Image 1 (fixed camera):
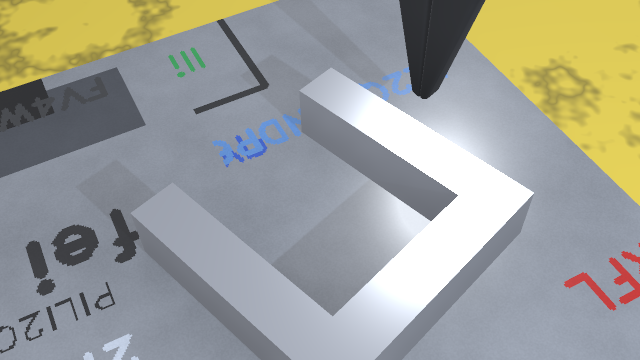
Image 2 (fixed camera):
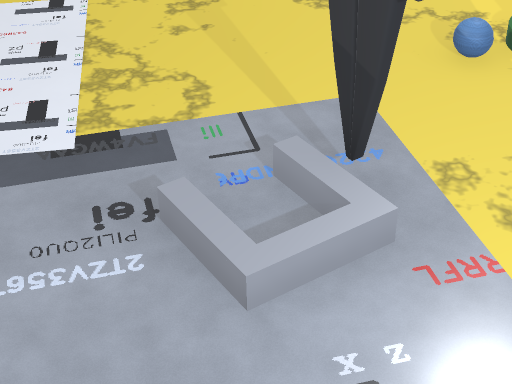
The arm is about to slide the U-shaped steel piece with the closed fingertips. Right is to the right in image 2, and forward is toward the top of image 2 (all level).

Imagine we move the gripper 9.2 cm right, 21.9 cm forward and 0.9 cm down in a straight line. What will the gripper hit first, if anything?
Nothing
